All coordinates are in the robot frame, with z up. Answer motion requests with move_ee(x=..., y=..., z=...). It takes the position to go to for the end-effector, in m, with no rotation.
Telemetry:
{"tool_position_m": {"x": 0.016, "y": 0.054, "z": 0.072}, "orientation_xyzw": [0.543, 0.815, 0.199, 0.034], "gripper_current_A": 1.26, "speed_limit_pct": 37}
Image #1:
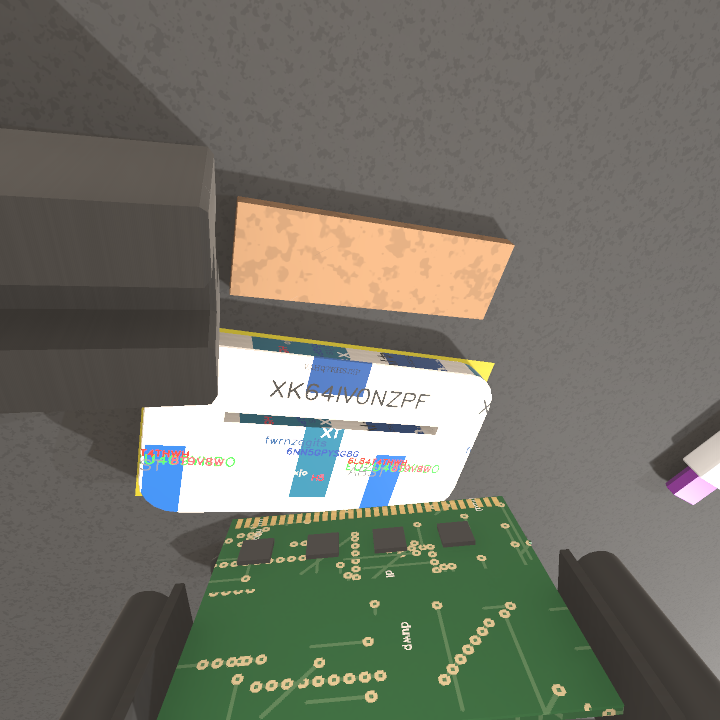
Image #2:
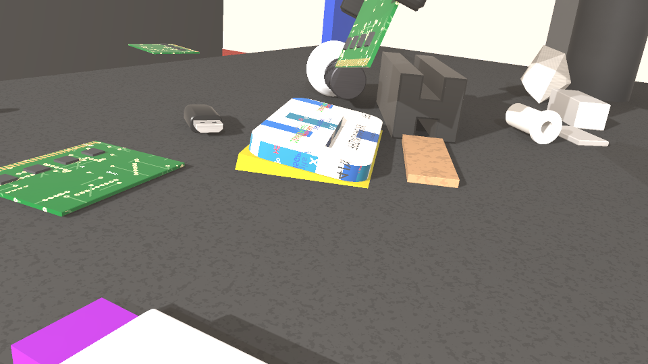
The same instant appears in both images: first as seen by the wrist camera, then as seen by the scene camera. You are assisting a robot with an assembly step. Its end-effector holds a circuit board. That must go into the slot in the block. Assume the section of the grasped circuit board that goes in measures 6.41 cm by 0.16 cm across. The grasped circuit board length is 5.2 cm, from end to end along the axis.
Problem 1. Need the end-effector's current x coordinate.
0.016
